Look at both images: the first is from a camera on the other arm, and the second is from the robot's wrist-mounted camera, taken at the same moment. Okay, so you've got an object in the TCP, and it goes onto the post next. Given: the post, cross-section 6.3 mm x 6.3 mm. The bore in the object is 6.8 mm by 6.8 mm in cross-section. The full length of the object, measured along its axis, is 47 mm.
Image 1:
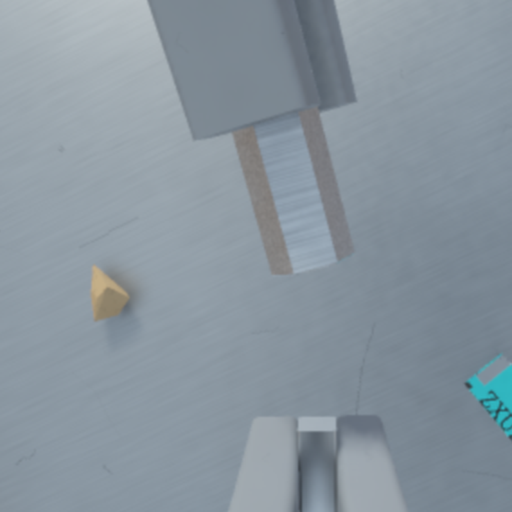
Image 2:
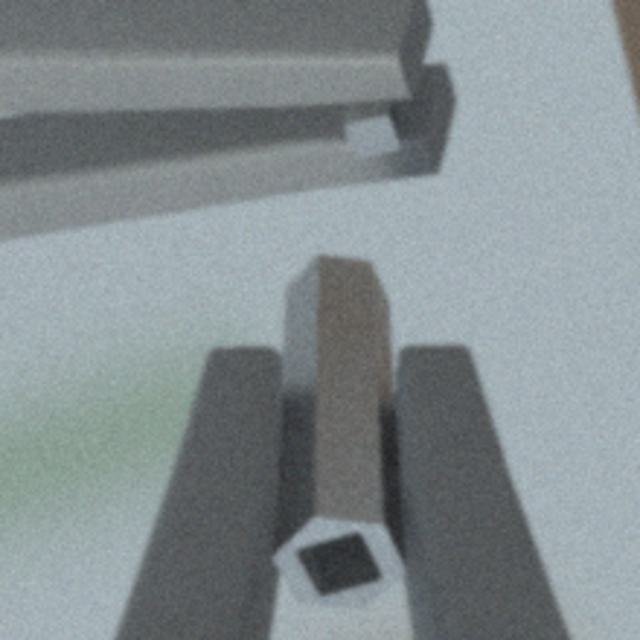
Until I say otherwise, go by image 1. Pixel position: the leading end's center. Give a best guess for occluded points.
(313, 265)

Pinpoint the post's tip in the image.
(317, 423)

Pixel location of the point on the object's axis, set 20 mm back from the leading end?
(278, 133)

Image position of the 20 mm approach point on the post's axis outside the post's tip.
(315, 306)

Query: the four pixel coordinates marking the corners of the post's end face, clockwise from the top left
(298, 417), (335, 416), (336, 430), (297, 431)

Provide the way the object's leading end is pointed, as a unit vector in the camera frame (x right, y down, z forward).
[0.26, 0.94, 0.23]

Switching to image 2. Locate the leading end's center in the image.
(337, 294)

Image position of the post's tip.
(372, 137)

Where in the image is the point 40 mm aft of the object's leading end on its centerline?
(339, 513)

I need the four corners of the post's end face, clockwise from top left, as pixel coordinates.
(343, 125), (388, 115), (400, 148), (356, 159)

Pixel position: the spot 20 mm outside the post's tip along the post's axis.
(378, 241)

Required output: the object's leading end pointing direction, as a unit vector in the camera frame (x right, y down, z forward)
[-0.02, -0.54, 0.84]

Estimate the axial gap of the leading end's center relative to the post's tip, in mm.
28 mm

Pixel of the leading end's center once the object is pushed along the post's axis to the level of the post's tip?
(333, 146)

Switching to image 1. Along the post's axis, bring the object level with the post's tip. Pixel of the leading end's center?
(316, 436)

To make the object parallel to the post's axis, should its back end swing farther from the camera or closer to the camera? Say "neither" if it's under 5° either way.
neither

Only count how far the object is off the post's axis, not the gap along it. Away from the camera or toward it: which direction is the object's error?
Toward the camera.

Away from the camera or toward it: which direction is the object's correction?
Away from the camera.

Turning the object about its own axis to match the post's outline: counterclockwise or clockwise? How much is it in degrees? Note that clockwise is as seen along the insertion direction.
Clockwise, 4°

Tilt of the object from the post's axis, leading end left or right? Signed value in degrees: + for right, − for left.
14

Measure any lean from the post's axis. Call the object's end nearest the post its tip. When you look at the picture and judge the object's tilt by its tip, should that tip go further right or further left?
The tip should go further left.
